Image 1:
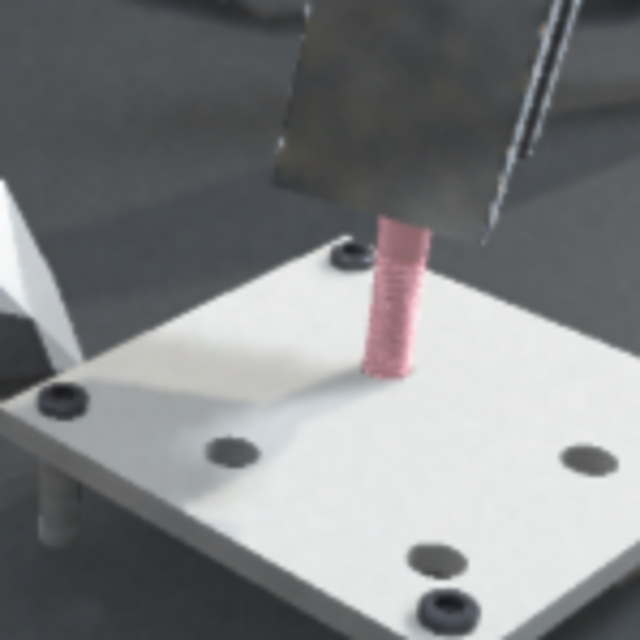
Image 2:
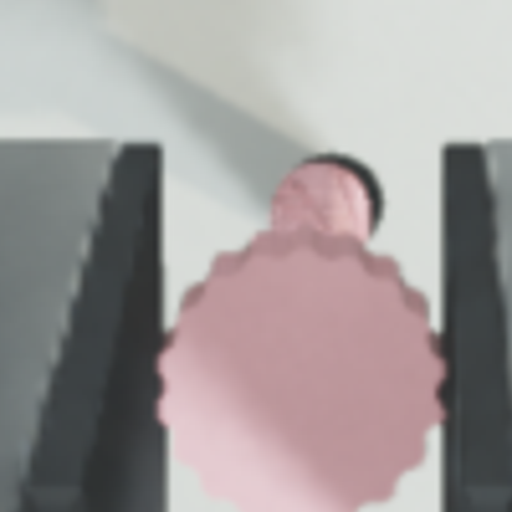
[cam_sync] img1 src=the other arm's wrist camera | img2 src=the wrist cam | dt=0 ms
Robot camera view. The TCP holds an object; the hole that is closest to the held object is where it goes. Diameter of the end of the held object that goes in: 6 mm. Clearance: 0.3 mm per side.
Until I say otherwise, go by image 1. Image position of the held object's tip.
[386, 369]
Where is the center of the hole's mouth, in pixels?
[386, 366]
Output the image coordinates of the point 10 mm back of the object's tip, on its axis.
[396, 297]
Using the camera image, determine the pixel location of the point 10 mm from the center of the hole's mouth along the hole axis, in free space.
[395, 294]
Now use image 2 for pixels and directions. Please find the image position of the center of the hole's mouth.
[333, 203]
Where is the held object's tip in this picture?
[318, 207]
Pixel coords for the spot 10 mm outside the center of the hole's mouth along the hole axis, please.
[329, 253]
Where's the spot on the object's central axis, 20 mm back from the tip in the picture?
[308, 314]
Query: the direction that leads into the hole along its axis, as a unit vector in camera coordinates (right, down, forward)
[0.00, -0.06, 1.00]
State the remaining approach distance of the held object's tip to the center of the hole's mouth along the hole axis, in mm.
0.2 mm
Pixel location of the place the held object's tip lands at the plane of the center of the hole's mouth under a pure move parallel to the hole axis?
[319, 207]
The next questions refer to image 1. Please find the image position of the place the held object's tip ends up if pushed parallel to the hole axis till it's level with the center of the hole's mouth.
[386, 370]
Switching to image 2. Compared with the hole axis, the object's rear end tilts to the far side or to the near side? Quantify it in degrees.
0 deg
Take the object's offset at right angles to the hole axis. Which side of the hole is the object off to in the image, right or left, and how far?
Left, 0.9 mm
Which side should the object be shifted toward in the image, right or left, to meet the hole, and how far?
Right, 0.9 mm
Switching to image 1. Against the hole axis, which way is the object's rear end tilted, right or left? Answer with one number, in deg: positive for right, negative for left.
0
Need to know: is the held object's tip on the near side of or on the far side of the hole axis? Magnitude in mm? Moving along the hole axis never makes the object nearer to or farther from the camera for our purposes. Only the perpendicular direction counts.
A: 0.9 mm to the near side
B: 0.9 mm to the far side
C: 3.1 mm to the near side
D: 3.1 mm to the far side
A
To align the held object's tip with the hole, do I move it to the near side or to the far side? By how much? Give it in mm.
0.9 mm to the far side
